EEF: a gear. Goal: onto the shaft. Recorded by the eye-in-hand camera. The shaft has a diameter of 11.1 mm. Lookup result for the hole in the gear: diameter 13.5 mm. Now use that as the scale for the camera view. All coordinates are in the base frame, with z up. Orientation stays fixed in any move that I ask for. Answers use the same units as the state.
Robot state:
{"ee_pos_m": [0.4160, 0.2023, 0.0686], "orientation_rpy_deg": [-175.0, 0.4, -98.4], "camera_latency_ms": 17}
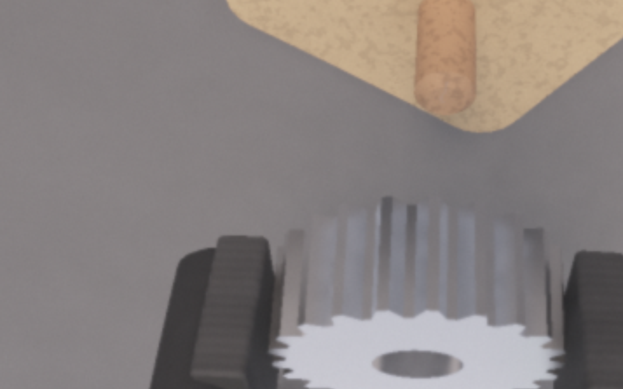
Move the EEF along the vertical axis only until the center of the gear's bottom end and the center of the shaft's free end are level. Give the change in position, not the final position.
[0.0000, 0.0000, -0.0348]
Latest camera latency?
17 ms
